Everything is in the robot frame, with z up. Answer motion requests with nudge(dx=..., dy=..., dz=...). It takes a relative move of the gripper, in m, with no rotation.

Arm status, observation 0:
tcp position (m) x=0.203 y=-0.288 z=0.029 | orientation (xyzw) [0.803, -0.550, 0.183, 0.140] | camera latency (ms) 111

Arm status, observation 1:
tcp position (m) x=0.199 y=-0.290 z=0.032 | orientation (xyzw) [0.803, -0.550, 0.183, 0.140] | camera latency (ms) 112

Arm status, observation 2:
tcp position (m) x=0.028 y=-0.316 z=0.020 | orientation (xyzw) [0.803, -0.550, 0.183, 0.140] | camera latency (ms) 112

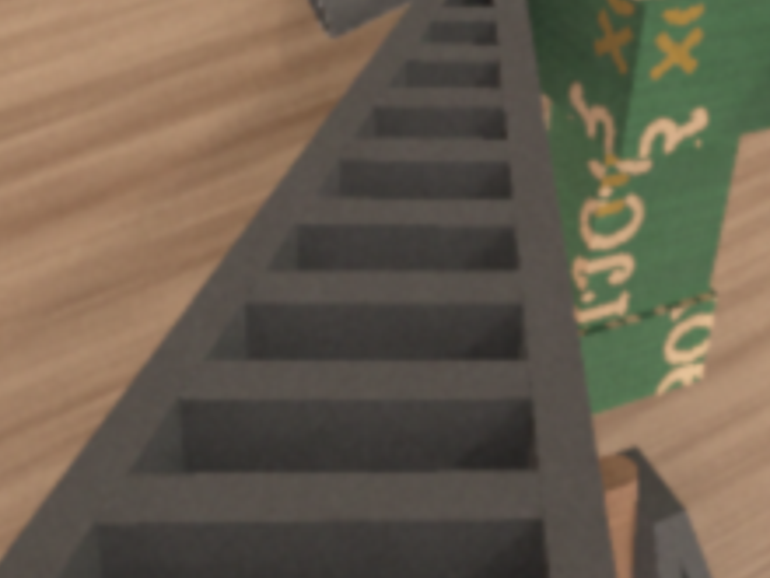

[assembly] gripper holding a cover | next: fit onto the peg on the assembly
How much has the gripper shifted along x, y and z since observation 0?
x=-0.175 y=-0.028 z=-0.009
